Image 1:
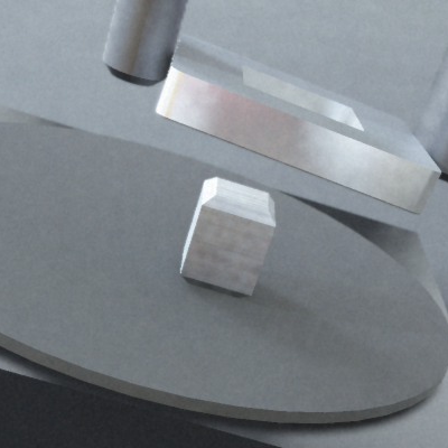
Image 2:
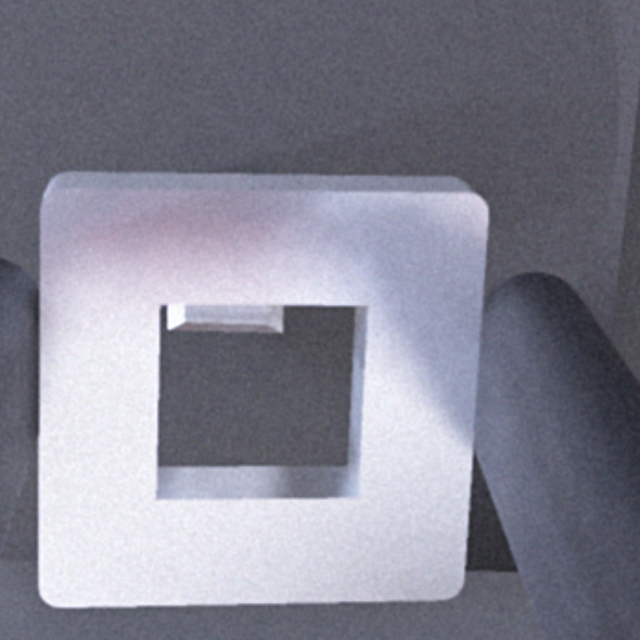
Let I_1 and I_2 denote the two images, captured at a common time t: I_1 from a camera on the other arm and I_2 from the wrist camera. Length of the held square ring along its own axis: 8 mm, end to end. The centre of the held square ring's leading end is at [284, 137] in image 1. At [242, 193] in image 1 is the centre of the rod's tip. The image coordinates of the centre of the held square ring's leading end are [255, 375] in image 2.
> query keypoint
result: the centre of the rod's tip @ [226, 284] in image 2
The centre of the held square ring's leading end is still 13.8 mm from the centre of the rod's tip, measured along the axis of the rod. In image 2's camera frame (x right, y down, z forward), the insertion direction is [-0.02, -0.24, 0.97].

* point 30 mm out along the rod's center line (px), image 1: [294, 35]
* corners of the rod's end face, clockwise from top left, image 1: [217, 177], [267, 193], [268, 210], [215, 194]
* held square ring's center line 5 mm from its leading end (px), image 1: [295, 110]
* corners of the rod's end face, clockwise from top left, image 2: [185, 243], [270, 245], [267, 324], [183, 322]
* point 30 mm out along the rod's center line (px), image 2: [223, 401]
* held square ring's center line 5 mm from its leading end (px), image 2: [259, 393]
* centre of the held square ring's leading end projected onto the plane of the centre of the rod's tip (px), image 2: [254, 324]
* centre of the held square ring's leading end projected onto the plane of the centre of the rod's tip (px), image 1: [260, 208]
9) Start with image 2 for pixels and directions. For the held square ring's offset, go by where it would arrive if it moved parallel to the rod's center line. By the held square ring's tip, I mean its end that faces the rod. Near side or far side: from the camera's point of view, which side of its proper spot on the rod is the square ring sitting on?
Far side
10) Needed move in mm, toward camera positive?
5.3 mm
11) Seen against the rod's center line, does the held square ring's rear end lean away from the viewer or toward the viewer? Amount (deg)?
3.6 deg toward
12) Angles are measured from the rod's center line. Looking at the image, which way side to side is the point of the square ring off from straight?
Left
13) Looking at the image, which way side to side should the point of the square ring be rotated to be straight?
Right
